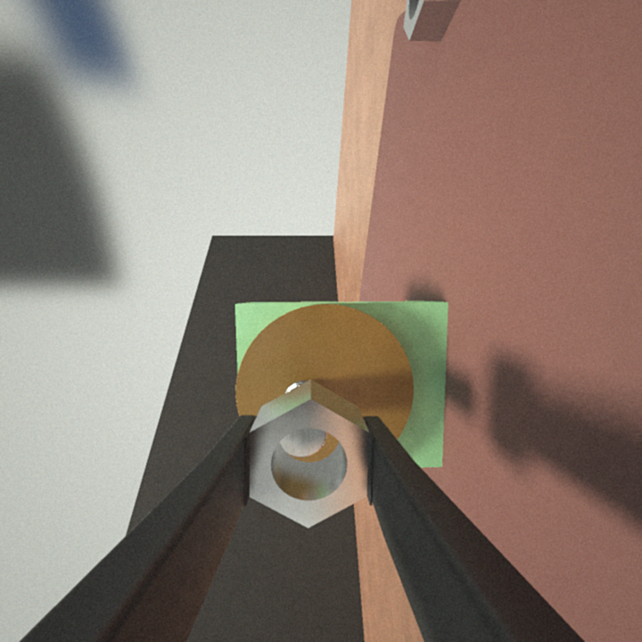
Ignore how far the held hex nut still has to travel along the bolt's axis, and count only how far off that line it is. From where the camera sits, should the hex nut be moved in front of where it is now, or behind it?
behind
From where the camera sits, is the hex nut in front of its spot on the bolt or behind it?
in front
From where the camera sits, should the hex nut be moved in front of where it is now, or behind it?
behind
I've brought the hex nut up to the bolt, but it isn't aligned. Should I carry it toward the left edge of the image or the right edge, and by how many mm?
The left edge, 3.7 mm
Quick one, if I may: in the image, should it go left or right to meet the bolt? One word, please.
left
